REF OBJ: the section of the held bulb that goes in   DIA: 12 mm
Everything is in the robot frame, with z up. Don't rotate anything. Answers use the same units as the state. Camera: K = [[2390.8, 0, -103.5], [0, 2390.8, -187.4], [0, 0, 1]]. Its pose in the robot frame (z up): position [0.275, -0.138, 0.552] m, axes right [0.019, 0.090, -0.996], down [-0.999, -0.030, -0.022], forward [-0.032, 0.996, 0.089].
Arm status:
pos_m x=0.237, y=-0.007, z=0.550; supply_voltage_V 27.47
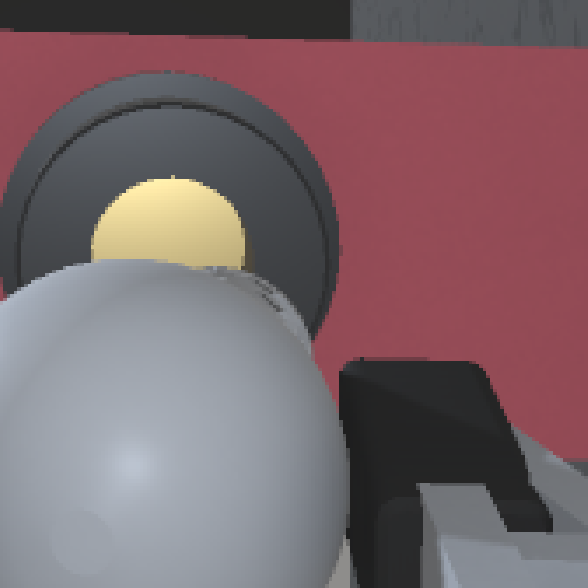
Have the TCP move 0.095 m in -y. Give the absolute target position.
x=0.237, y=-0.102, z=0.550

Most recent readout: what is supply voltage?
27.47 V
